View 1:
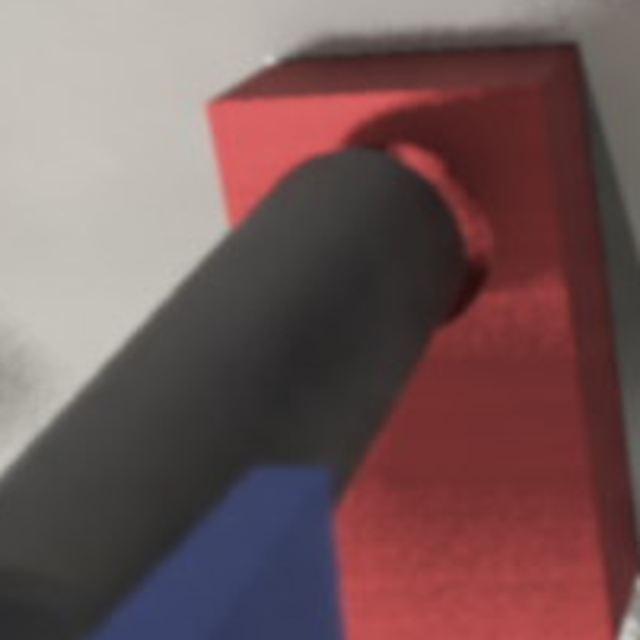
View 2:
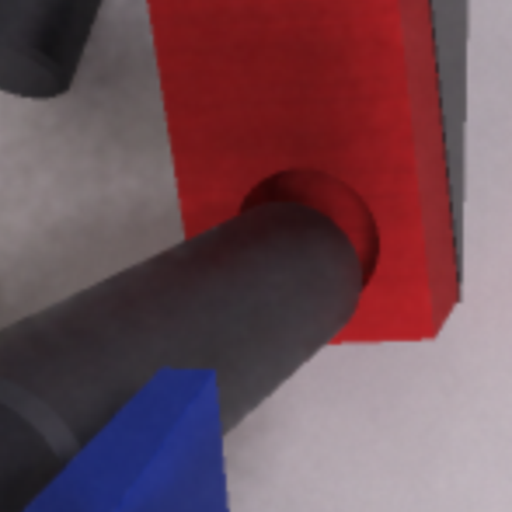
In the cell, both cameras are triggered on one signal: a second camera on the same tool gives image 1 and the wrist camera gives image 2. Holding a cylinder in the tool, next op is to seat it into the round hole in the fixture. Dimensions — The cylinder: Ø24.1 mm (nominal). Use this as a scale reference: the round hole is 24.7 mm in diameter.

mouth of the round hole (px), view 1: (392, 241)
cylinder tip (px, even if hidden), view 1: (365, 244)
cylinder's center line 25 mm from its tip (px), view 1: (310, 319)
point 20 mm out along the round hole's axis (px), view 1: (348, 289)
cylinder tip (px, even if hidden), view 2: (290, 274)
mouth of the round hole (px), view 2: (306, 241)
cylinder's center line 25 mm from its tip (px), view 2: (241, 307)
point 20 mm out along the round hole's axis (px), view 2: (274, 270)
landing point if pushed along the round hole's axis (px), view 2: (308, 257)
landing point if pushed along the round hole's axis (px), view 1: (389, 219)
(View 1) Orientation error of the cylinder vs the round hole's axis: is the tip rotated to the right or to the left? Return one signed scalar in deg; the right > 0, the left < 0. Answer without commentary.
-1
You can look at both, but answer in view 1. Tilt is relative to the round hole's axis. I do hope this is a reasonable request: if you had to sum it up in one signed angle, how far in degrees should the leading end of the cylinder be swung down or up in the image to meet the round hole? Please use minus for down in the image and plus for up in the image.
-3°
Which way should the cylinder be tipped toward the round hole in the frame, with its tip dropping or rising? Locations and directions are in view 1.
dropping
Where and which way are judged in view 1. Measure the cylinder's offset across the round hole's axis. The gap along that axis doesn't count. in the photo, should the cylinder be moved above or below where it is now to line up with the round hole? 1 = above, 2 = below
2
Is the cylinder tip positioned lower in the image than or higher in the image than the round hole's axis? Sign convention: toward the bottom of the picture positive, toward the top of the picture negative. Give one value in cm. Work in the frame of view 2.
0.3
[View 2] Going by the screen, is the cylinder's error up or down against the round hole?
The error is down on the screen.
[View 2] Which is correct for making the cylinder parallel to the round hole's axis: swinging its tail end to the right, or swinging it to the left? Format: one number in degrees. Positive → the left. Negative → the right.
-1
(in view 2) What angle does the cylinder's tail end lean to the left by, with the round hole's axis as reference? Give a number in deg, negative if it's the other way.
1
